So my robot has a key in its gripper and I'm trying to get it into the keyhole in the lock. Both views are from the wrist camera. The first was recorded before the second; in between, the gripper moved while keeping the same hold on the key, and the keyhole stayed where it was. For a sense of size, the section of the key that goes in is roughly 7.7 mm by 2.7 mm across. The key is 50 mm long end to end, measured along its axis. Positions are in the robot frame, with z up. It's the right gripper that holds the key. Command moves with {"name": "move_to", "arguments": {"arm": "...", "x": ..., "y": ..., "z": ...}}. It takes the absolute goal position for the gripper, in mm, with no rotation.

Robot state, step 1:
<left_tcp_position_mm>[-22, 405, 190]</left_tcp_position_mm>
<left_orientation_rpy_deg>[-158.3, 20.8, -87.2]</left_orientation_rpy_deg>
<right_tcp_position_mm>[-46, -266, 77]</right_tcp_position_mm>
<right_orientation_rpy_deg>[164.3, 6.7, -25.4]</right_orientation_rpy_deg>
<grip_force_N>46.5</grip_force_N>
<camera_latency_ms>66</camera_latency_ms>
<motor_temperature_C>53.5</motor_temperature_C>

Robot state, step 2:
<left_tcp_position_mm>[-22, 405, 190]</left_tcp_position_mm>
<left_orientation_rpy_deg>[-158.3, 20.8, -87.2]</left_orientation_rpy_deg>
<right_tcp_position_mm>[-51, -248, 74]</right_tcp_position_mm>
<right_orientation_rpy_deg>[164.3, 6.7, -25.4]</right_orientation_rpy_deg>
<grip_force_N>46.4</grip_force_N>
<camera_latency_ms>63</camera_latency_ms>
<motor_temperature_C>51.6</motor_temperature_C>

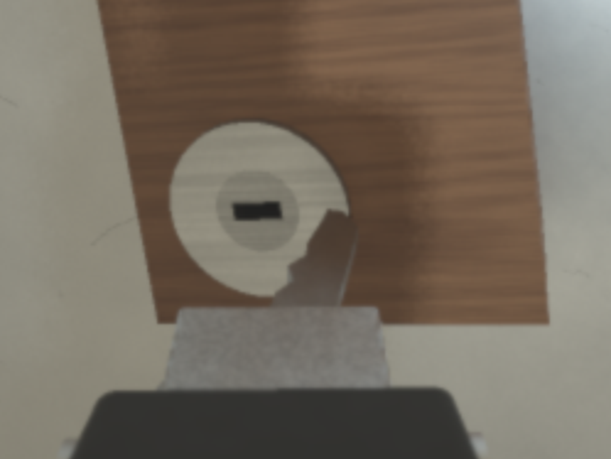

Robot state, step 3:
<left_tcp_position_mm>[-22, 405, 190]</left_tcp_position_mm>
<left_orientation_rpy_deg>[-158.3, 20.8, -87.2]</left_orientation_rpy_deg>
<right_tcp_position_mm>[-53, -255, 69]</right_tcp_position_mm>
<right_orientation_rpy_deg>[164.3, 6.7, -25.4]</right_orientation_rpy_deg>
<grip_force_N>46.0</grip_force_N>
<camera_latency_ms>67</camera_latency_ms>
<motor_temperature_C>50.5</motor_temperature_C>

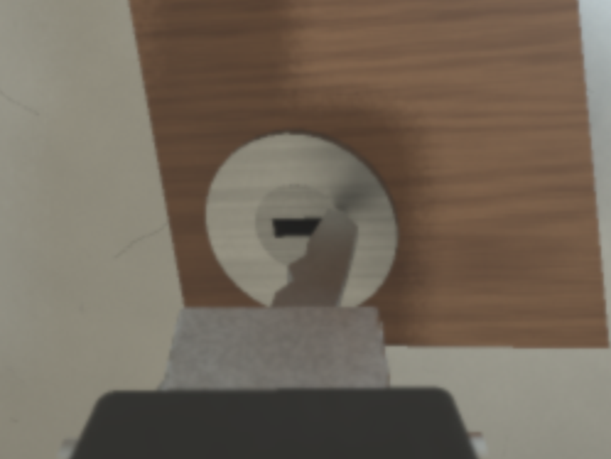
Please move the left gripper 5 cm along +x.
{"name": "move_to", "arguments": {"arm": "left", "x": 28, "y": 405, "z": 190}}
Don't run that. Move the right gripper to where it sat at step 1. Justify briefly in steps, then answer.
Now at [-53, -255, 69]
Move by [7, -11, 8]
x: -53 + 7 = -46
y: -255 - 11 = -266
z: 69 + 8 = 77
So: {"name": "move_to", "arguments": {"arm": "right", "x": -46, "y": -266, "z": 77}}
